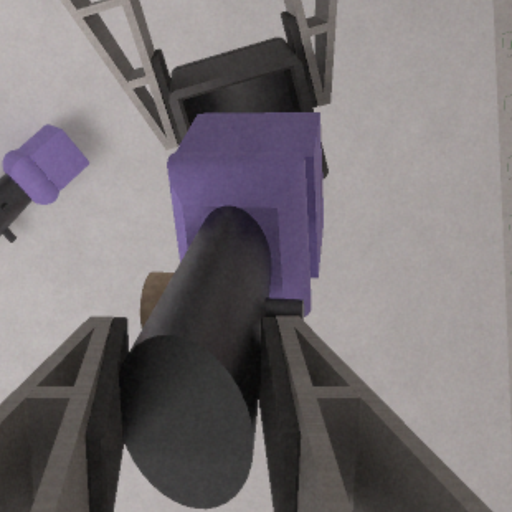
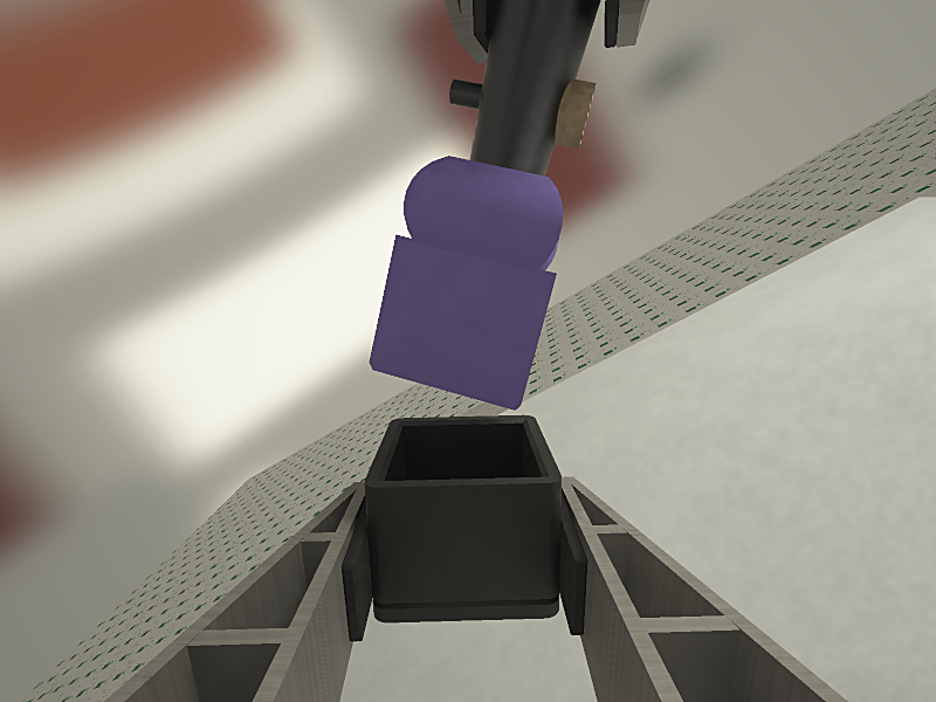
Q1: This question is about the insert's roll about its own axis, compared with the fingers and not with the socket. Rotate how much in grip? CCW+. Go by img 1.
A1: -6°

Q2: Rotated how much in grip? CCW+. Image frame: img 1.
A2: +6°

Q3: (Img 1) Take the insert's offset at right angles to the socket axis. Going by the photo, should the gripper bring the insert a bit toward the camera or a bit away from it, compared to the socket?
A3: A bit toward the camera, 3 mm.

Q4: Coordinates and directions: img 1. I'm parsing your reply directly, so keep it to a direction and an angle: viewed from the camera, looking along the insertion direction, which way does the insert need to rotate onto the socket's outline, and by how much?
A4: counterclockwise 11°

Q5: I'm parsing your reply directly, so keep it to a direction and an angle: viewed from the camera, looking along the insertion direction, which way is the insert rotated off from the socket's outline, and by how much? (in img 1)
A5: clockwise 11°

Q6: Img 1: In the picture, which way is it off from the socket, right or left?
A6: right

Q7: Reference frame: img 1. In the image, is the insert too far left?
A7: No

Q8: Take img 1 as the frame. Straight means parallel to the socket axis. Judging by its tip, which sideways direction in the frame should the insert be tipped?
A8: Left

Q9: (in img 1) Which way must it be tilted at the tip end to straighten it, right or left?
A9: left
